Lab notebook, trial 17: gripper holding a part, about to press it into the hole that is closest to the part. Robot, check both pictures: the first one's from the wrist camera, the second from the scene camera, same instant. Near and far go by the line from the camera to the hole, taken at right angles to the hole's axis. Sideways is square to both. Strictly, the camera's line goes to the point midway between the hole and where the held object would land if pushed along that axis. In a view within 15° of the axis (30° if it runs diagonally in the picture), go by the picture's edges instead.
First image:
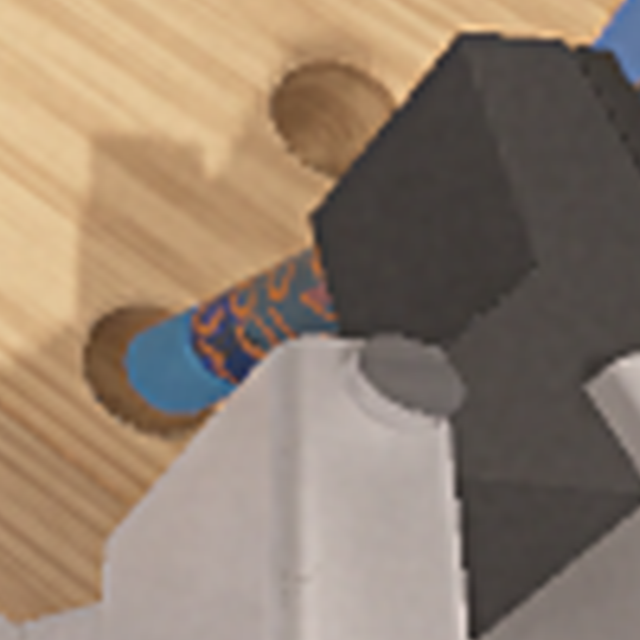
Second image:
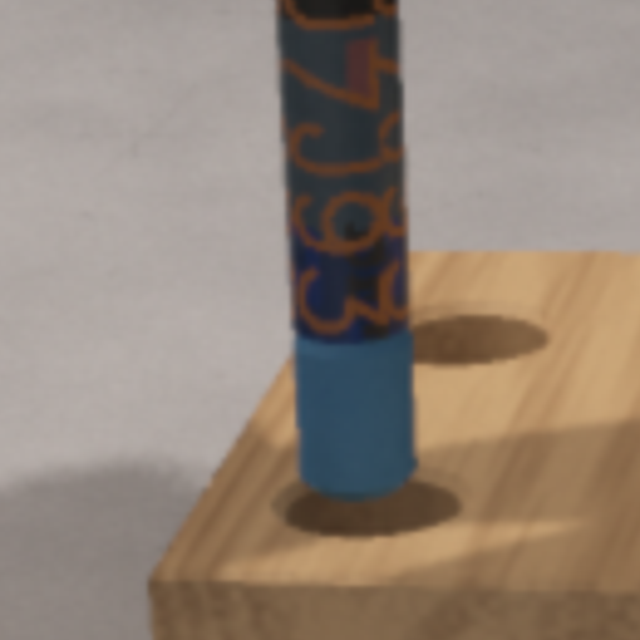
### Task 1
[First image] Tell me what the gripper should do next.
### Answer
It's lined up and straight, so slide it straight in.
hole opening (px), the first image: (157, 365)
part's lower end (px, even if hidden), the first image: (166, 372)
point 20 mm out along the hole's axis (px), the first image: (302, 298)
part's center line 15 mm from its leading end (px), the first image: (273, 323)
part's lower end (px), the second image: (358, 485)
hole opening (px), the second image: (372, 499)
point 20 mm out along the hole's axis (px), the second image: (358, 182)
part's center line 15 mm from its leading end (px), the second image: (348, 248)
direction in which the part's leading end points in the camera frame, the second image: [0.08, 0.84, 0.54]
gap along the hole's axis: 1.1 mm
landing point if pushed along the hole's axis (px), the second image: (359, 502)
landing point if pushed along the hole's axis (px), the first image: (158, 376)
